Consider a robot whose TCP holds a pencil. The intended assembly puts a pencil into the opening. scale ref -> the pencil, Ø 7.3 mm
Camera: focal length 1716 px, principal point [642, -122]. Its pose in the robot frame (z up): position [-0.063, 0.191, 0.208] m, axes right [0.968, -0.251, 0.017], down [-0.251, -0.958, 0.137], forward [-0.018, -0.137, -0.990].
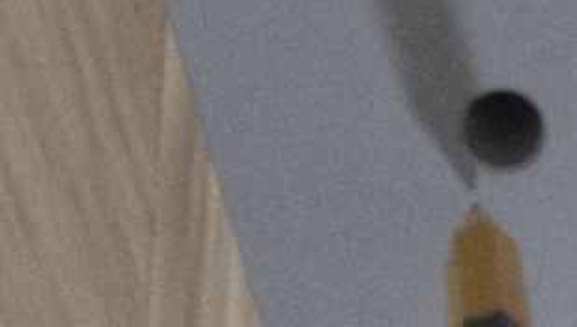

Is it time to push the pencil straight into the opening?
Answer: No. Swing the pencil's back end 6° left, pivoting on its leading end. Shift the pencil 0.8 mm right and 7.9 mm closer to the camera. Then guide it straight in.
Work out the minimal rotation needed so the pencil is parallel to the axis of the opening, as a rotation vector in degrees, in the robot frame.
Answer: [-2, -6, 0]
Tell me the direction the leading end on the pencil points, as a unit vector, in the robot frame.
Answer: [-0.11, 0.04, -0.99]
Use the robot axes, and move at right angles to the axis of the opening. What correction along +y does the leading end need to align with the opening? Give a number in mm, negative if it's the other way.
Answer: +6.6
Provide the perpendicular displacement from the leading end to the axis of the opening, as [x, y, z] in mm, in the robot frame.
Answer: [4.5, 6.6, 0.0]
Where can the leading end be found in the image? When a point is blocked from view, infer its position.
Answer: [476, 205]
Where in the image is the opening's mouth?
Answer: [502, 130]
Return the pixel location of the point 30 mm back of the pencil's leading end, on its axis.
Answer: [488, 320]
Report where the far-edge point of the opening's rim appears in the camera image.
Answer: [493, 168]
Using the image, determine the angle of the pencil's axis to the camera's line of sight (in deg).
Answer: 19°
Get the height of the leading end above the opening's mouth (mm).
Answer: 2.0 mm
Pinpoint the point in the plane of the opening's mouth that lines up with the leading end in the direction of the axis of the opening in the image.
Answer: [477, 199]
